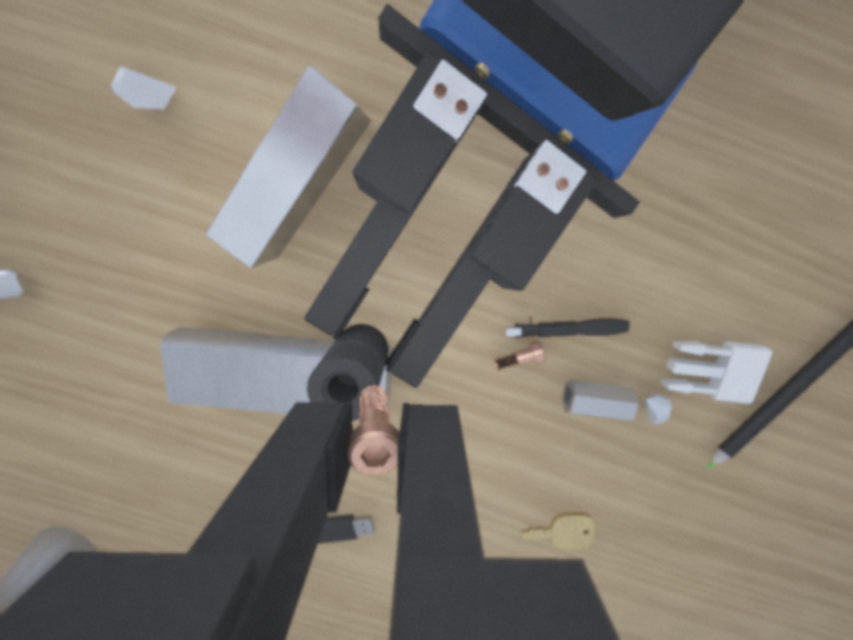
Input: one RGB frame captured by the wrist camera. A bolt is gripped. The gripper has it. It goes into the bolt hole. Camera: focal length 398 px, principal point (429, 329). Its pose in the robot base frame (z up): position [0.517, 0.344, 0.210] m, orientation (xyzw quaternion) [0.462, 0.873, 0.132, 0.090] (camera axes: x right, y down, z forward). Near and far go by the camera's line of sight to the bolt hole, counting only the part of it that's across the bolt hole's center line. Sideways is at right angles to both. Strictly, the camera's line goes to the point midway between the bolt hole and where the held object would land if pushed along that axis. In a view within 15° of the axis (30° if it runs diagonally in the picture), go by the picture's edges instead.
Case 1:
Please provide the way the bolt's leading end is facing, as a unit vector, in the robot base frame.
[0.05, -0.18, -0.98]
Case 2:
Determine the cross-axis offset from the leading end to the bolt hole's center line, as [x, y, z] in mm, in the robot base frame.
[5.0, -8.4, 0.4]
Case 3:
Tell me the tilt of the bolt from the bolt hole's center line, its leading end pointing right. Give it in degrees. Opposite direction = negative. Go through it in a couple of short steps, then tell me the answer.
Leading end at (373, 396)
20 mm back along its center line: (375, 439)
If it were straight, that would be at (363, 431)
The difference has a component of 13.8 px right
At about 4.13 px/mm, that's 13.8 / 4.13 = 3.3 mm
Its tail end leans asin(3.3 / 20) = 9° that way, so its leading end points left
Answer: -9
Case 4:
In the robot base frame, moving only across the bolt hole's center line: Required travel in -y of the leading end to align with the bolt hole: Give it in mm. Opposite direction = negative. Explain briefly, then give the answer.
Move right ≈ -9.2 mm, along [-0.20, 0.98, -0.02]
Move away from the camera ≈ 3.2 mm, along [0.98, 0.20, 0.06]
y: -9.2 × 0.98 + 3.2 × 0.2 = -8.4 mm
Answer: 8.4
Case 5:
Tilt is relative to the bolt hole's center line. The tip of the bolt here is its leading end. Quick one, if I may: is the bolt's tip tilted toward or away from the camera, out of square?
Toward
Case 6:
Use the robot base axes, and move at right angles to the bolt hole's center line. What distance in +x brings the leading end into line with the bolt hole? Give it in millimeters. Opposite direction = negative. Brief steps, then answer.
Move right ≈ -9.2 mm, along [-0.20, 0.98, -0.02]
Move away from the camera ≈ 3.2 mm, along [0.98, 0.20, 0.06]
x: -9.2 × -0.2 + 3.2 × 0.98 = 5.0 mm
Answer: 5.0
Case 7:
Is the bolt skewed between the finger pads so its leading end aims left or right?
Left
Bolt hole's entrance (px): (341, 390)
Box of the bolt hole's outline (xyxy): [326, 376, 357, 405]
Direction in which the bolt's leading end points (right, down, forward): [-0.14, -0.36, 0.92]
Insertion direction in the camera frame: [-0.01, -0.26, 0.96]
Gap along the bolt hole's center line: 2.9 mm
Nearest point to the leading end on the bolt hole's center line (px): (339, 394)
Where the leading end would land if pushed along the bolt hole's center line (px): (375, 392)
